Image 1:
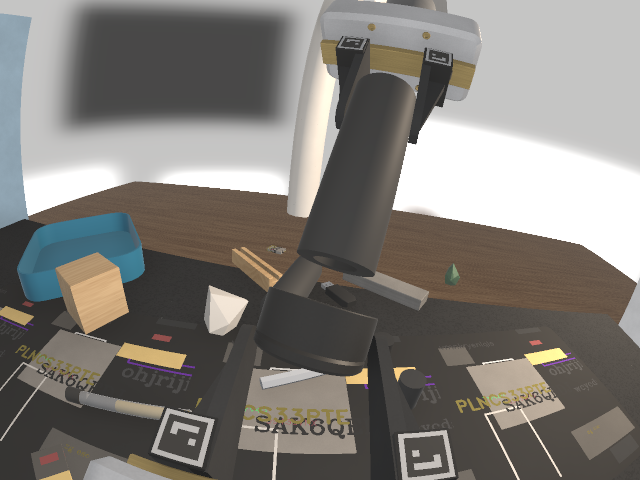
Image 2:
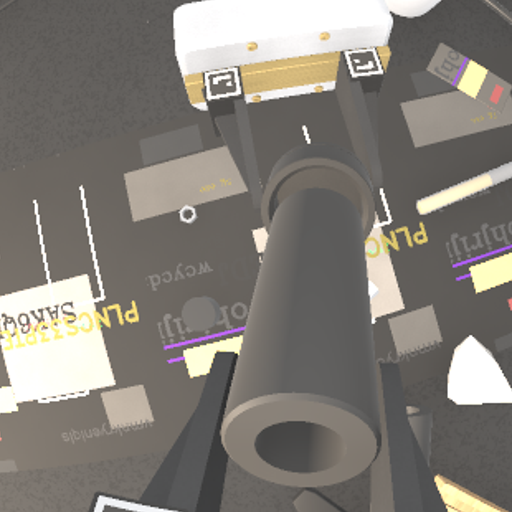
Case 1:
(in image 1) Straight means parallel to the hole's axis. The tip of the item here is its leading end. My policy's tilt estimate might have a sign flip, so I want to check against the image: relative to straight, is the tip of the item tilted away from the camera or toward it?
The tip is tilted toward the camera.
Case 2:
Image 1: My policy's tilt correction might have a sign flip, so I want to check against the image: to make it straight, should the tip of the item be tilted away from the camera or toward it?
The tip should be tilted away from the camera.
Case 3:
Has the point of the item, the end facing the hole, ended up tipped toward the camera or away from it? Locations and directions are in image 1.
Toward the camera
